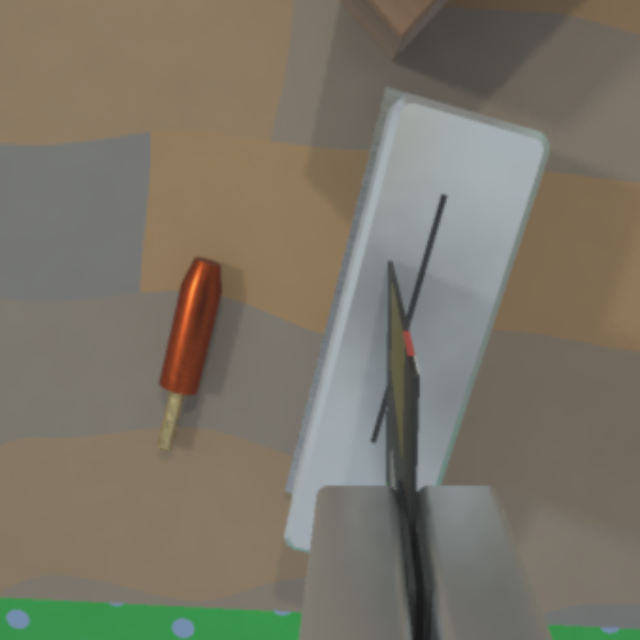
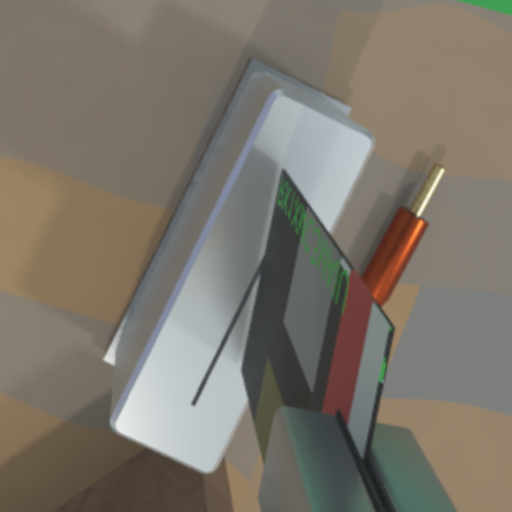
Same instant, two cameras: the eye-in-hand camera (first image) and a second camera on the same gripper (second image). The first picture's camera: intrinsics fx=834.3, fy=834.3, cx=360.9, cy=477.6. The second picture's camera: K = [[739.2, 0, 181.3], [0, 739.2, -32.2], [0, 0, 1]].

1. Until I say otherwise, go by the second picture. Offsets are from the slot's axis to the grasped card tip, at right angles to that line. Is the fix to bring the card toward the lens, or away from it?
Away from the lens, 10 mm.
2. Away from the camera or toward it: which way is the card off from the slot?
toward
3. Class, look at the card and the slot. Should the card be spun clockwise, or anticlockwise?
clockwise
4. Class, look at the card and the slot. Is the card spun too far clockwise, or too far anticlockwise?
anticlockwise
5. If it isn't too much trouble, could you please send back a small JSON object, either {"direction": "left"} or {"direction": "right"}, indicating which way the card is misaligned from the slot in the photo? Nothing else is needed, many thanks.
{"direction": "right"}
